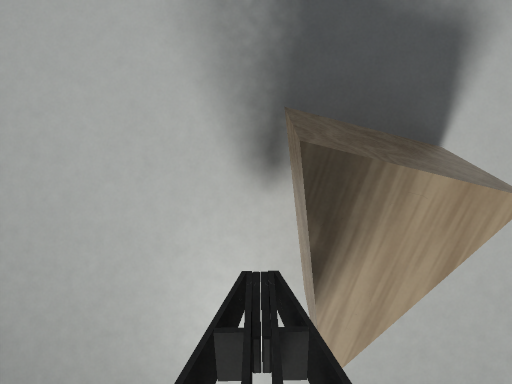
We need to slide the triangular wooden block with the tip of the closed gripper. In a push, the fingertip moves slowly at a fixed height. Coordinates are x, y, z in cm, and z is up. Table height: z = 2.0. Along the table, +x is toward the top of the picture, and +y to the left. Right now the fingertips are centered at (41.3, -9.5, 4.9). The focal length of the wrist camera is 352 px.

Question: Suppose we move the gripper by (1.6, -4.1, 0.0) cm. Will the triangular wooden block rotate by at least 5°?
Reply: Yes.

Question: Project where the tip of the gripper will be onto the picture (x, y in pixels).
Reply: (409, 240)

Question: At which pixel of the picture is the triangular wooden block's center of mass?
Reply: (358, 216)
